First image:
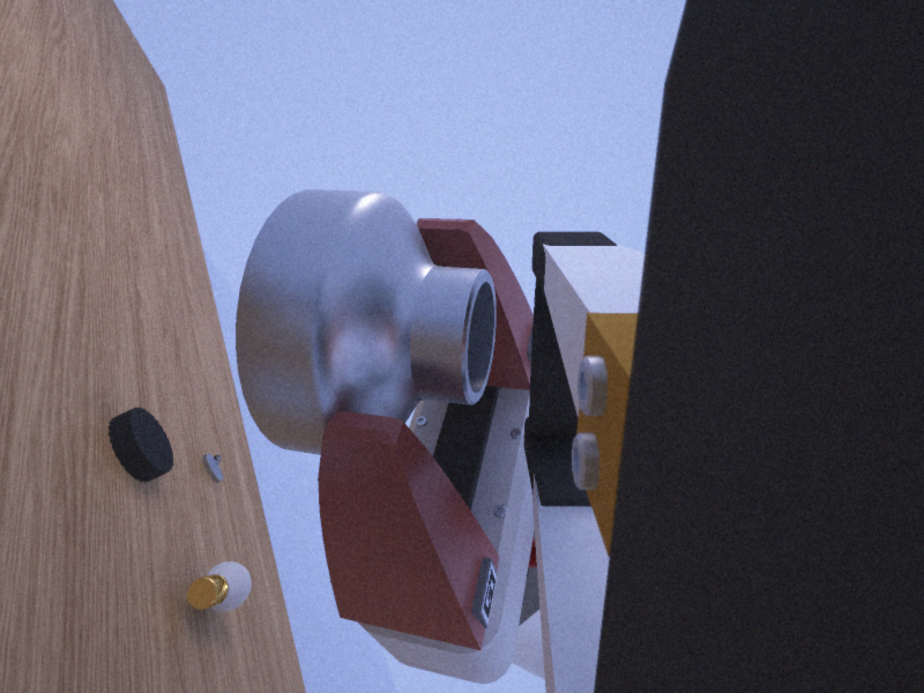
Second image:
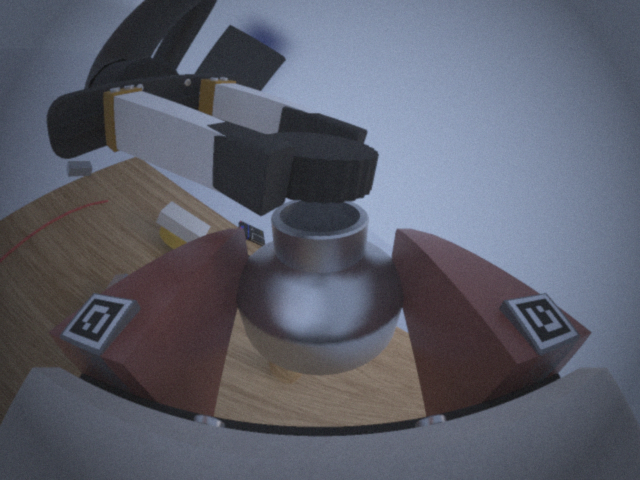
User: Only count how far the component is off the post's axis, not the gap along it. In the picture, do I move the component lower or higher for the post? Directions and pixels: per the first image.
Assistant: Move it higher in the picture.
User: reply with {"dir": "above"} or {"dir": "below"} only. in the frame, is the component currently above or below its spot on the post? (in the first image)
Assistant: {"dir": "below"}
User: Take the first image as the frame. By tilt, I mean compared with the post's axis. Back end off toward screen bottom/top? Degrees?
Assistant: Toward screen top, 3°
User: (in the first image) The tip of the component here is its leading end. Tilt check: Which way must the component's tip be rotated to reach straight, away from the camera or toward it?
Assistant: The tip must be rotated 6° away from the camera.
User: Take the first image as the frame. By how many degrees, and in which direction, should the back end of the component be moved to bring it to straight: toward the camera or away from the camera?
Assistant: 6°, toward the camera
